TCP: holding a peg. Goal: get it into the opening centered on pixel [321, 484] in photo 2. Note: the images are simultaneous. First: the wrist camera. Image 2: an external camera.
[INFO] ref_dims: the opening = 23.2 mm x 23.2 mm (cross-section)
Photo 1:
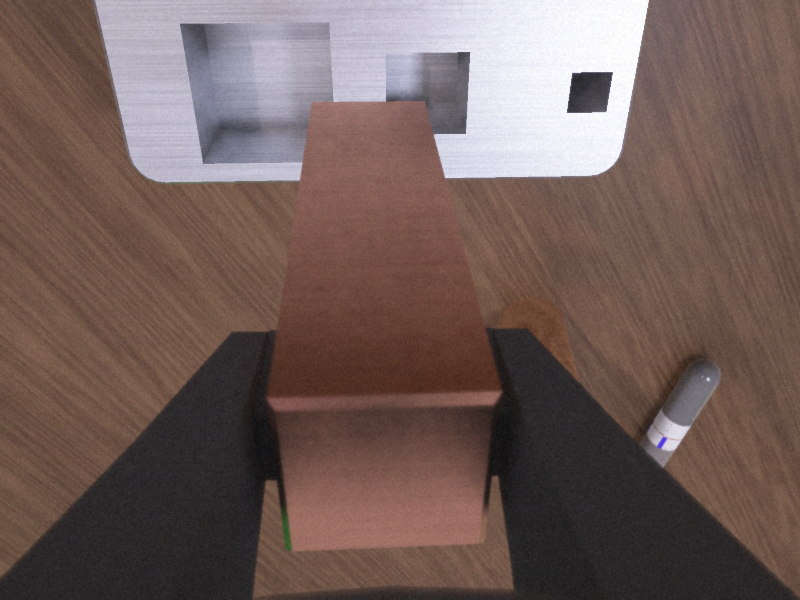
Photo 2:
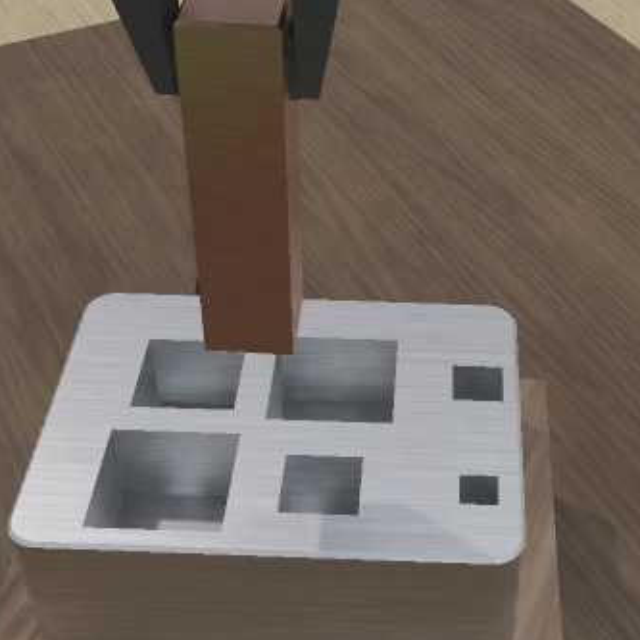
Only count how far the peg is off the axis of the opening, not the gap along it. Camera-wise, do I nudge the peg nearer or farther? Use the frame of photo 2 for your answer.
nearer
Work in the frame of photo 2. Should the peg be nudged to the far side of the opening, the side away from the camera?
No
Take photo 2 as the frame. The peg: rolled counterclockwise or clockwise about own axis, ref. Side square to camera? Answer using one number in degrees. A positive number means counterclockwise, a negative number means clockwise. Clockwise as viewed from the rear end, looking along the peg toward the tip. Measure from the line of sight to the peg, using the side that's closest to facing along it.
-10
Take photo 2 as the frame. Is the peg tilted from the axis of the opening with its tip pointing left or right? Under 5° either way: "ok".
ok
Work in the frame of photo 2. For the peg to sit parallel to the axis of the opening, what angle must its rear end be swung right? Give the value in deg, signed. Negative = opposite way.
-1
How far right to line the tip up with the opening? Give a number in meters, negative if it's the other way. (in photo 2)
0.0151
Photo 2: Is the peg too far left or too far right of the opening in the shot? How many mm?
Left, 15.1 mm
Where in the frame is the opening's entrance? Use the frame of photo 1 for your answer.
(427, 94)
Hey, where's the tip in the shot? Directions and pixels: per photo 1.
(369, 153)
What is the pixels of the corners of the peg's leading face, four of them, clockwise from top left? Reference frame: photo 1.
(316, 104), (420, 103), (417, 198), (321, 199)
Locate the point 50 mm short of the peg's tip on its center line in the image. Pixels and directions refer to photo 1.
(375, 276)
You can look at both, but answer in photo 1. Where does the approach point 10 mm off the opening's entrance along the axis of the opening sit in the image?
(429, 106)
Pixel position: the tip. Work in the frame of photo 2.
(255, 326)
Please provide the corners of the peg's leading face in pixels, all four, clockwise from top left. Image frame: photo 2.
(222, 299), (299, 304), (290, 355), (209, 350)
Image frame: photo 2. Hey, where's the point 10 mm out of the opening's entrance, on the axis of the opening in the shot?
(320, 460)
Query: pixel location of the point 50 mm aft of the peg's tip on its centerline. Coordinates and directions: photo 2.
(245, 165)
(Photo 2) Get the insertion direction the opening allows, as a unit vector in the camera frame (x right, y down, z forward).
[-0.01, 0.74, 0.67]
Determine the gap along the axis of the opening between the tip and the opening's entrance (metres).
0.0550 m
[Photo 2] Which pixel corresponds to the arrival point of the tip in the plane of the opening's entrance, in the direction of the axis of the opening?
(268, 470)
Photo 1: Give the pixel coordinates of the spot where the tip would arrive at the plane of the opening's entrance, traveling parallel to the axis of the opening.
(369, 78)
